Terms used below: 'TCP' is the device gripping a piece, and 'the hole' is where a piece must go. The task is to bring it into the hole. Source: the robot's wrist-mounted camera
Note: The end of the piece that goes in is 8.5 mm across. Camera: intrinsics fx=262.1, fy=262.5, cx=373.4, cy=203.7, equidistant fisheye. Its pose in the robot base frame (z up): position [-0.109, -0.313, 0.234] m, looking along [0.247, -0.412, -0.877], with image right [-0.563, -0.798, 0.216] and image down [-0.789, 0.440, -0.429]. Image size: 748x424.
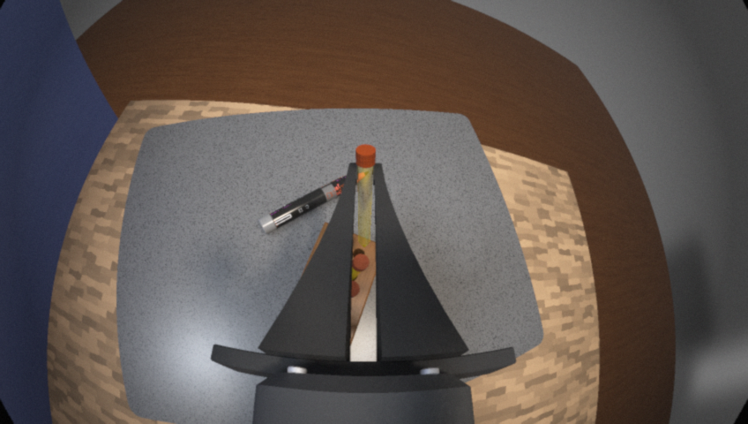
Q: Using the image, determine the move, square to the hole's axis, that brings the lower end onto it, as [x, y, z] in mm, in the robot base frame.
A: [0.0, 0.0, 0.0]
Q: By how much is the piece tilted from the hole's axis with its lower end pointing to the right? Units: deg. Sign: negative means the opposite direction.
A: 10
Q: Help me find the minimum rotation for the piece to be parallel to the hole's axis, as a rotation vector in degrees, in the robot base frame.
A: [-2, -20, 0]
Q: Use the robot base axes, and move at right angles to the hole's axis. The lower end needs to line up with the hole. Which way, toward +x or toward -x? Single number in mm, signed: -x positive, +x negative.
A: 0.0
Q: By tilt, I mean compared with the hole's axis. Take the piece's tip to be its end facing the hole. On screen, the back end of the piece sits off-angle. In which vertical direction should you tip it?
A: Down
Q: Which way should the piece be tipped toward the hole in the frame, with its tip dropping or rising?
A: rising
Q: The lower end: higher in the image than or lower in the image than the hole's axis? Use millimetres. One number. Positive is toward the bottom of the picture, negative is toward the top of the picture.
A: 0.0
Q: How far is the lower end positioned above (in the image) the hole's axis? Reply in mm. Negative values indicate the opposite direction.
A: 0.0
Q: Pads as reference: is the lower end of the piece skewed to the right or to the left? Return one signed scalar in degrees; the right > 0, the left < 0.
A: 0
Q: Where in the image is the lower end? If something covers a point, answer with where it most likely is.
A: (364, 246)
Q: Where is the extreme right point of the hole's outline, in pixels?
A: (364, 254)
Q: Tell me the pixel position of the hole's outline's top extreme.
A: (359, 248)
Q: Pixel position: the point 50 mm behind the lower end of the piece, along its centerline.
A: (364, 199)
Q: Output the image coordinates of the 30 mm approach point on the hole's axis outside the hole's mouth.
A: (365, 243)
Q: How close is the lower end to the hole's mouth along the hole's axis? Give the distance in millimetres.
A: Unclear from this far: about 20 to 43 mm. A closer look would help.
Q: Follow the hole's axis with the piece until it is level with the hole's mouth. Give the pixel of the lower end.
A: (358, 254)
